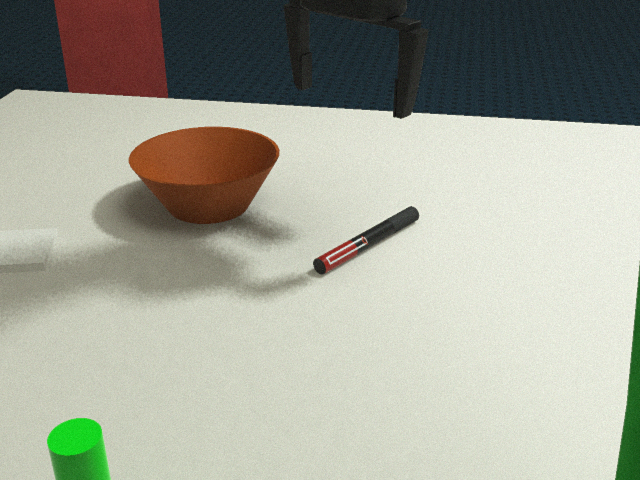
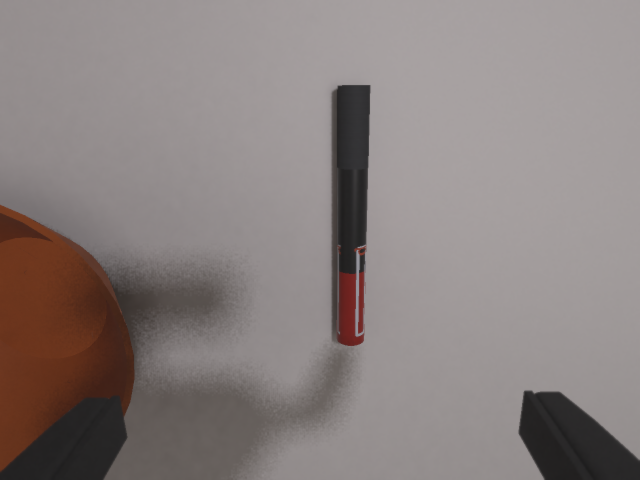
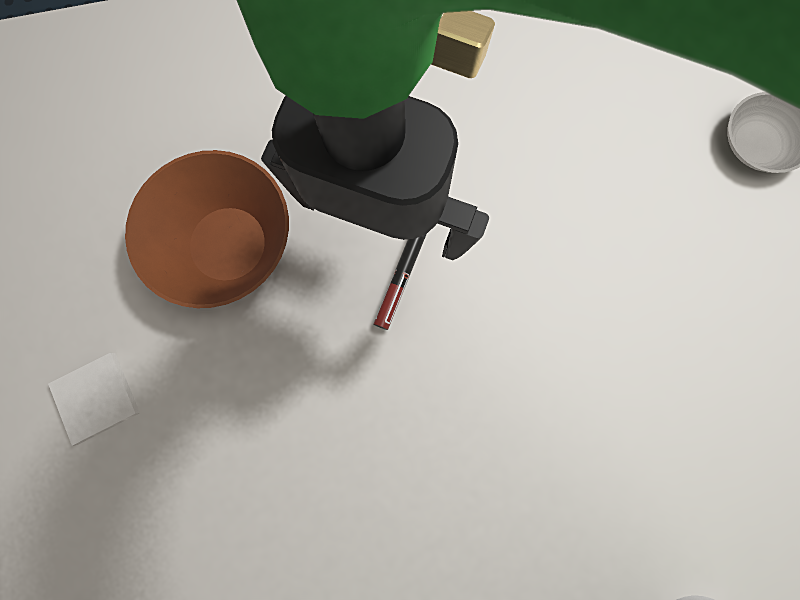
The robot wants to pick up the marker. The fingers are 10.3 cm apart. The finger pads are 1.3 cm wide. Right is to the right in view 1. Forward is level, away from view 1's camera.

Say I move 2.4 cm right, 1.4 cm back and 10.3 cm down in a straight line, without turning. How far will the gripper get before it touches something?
All the way
